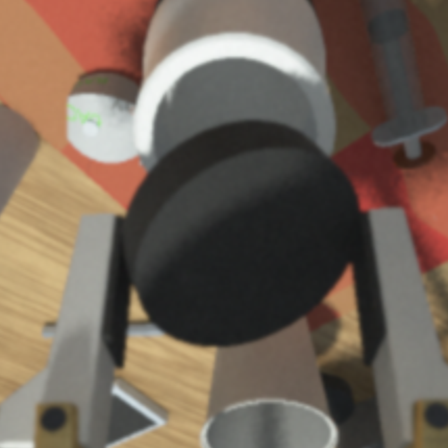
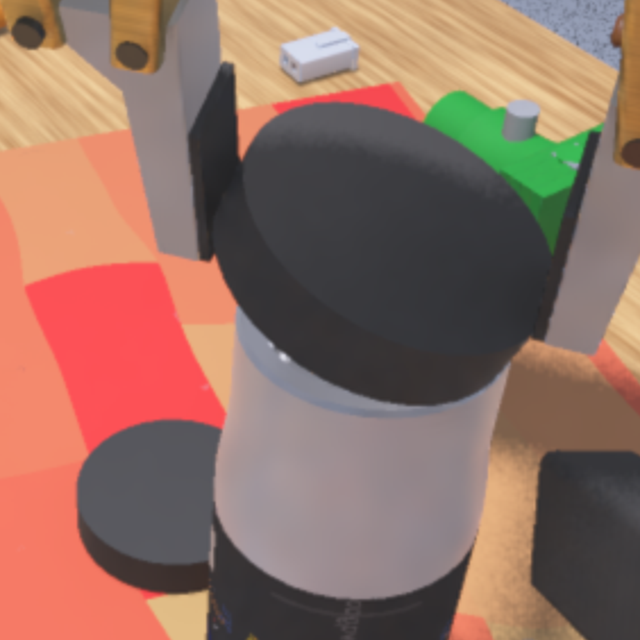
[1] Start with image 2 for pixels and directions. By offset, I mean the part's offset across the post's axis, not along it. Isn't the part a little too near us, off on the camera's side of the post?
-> Yes

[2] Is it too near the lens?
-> Yes

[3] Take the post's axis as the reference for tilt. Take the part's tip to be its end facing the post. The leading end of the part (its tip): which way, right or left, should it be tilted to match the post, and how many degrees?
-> Right, 20.3°

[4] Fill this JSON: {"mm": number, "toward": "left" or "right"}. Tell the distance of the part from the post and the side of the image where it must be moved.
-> {"mm": 2.5, "toward": "right"}

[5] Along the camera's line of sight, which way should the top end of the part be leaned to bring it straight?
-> Away from the camera

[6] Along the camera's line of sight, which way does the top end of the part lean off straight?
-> Toward the camera
